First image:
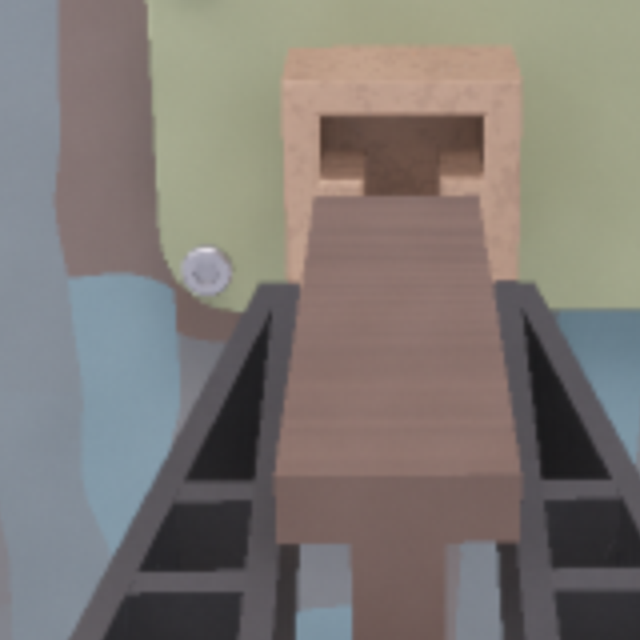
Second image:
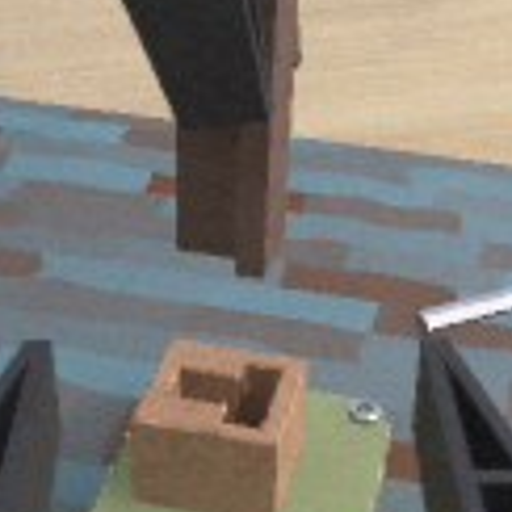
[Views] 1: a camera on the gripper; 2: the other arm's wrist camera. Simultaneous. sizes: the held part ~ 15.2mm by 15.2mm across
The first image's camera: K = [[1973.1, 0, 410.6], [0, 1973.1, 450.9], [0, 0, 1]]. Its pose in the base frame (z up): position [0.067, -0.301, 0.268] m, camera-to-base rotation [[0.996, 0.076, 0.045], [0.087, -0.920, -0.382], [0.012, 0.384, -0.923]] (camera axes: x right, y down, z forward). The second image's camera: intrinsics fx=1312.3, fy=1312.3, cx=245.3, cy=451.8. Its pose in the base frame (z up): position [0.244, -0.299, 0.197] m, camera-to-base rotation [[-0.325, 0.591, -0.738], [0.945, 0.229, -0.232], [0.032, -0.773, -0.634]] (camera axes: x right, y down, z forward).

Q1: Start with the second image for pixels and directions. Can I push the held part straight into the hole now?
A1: Yes. It's lined up and straight, so guide it straight in.
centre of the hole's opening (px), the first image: (402, 197)
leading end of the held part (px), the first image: (396, 274)
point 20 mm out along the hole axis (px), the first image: (404, 252)
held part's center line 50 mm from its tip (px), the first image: (398, 490)
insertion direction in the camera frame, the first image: [-0.01, -0.38, 0.92]
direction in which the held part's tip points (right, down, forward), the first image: [-0.01, -0.38, 0.92]
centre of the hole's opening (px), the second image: (222, 388)
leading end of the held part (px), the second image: (227, 248)
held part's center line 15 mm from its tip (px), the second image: (229, 160)
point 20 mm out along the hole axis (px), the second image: (225, 287)
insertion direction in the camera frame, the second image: [-0.03, 0.77, 0.63]
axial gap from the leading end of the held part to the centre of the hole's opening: 27 mm
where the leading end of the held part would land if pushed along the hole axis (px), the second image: (223, 385)
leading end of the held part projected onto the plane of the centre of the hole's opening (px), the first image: (395, 197)
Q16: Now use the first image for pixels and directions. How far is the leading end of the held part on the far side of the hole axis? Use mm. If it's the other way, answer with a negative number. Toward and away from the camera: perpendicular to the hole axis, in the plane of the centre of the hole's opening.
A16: 0
